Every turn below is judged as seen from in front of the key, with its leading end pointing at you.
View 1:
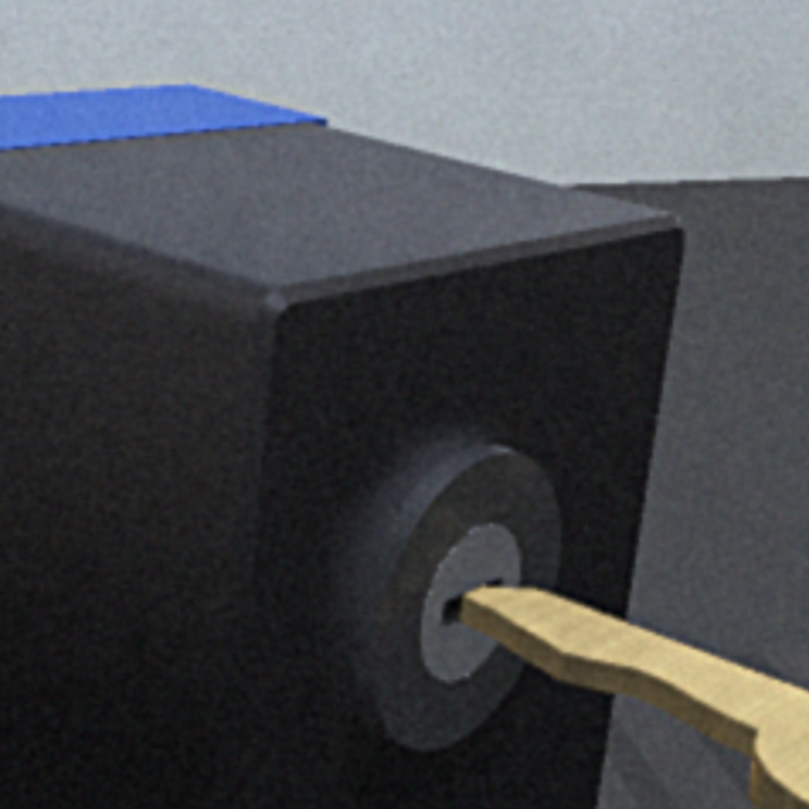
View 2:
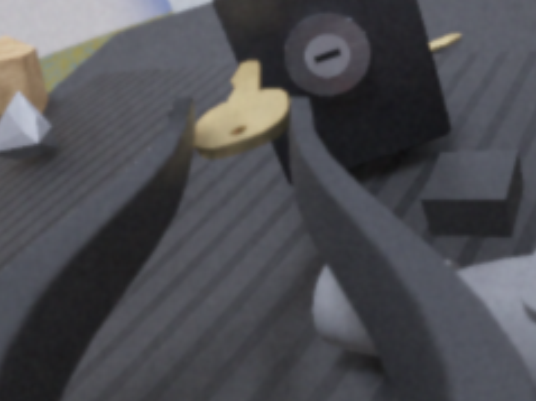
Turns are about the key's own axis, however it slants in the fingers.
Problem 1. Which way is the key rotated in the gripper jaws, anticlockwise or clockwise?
Clockwise
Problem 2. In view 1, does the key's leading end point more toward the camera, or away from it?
Away
